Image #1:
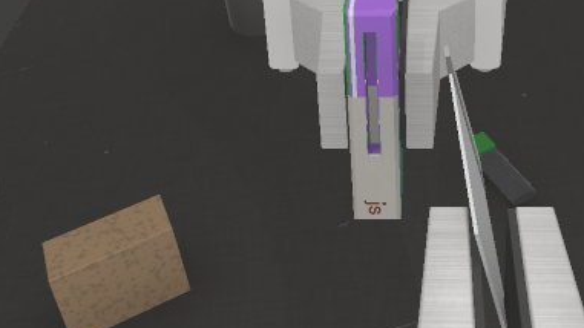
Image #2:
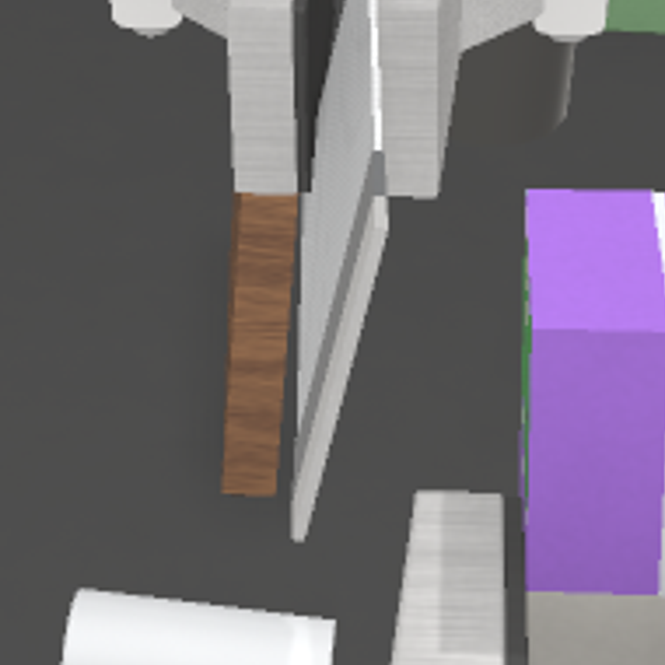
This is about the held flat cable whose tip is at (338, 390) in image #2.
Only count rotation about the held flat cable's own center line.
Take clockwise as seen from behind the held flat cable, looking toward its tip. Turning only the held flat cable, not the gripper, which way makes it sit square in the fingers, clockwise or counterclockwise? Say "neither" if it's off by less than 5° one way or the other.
clockwise
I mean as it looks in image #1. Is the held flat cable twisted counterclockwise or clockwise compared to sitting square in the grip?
counterclockwise
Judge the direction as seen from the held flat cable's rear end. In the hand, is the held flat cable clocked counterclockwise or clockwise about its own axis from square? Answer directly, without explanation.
counterclockwise
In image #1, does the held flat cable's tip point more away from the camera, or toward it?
away
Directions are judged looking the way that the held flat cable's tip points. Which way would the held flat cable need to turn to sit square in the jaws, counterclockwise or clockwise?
clockwise
